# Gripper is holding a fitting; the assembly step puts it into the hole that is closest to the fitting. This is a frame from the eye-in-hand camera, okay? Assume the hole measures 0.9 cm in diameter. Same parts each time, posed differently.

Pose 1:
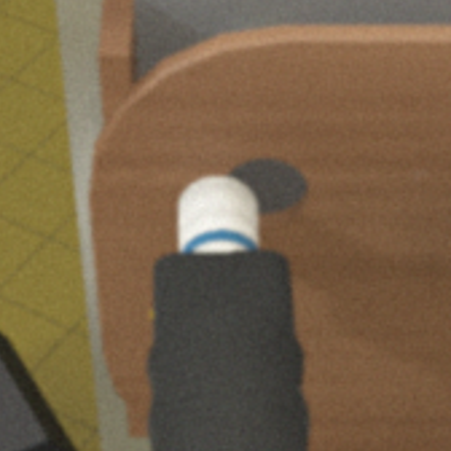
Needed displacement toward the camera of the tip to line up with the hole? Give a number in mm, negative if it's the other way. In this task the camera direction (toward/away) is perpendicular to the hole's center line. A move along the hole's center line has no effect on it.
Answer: +1.3
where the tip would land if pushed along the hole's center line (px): (217, 203)
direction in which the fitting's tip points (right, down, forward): [-0.04, -0.80, 0.60]

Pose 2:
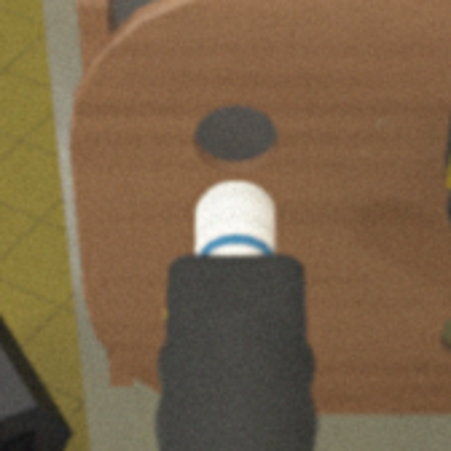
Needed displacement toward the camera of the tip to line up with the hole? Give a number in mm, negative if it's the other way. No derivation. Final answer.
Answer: 0.0
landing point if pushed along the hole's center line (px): (236, 140)
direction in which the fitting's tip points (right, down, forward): [0.00, -0.78, 0.62]

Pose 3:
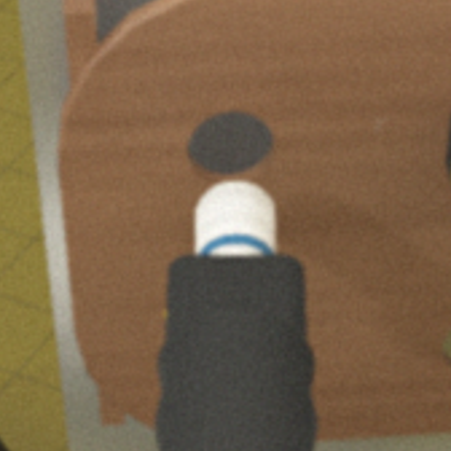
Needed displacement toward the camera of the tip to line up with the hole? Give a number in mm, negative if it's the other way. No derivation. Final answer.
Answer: +3.6
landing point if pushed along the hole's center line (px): (231, 178)
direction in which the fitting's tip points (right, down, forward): [0.00, -0.78, 0.62]

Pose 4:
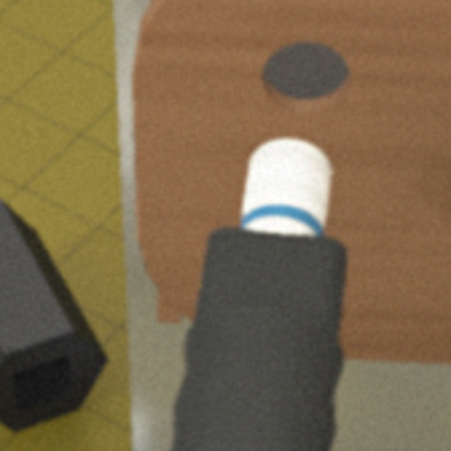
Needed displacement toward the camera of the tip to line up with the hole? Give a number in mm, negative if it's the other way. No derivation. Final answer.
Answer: +0.7
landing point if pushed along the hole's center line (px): (293, 82)
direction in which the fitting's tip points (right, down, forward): [0.13, -0.88, 0.46]

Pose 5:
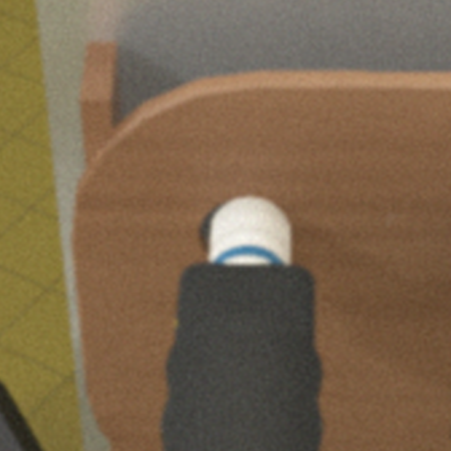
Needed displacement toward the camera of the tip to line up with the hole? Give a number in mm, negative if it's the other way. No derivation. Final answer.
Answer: -1.2
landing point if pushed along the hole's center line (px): (250, 225)
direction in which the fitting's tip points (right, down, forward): [0.03, -0.74, 0.67]
